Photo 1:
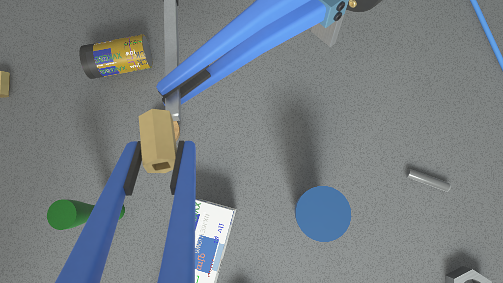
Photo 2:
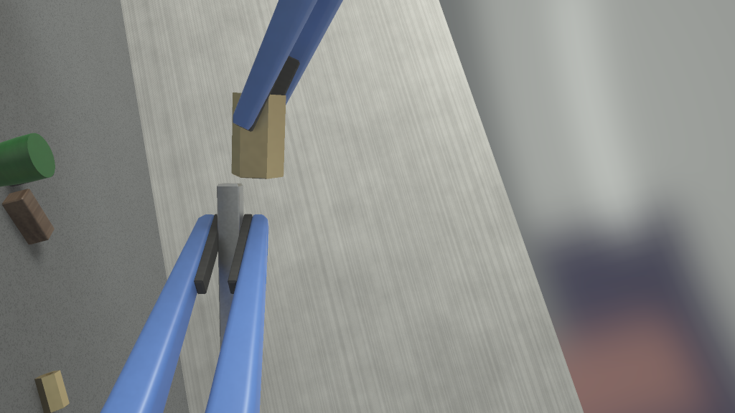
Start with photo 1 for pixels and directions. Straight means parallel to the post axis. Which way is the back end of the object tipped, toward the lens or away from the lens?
Toward the lens
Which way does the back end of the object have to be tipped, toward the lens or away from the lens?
Away from the lens
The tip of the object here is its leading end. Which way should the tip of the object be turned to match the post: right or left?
Right
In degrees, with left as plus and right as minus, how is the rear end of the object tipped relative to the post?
-5°
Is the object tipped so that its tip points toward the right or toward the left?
Its tip points toward the left.
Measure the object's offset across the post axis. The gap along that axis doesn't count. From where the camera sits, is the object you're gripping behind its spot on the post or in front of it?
In front
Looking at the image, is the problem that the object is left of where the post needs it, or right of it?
It's left of it.
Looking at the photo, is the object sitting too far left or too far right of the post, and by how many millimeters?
Too far left, 7.7 mm
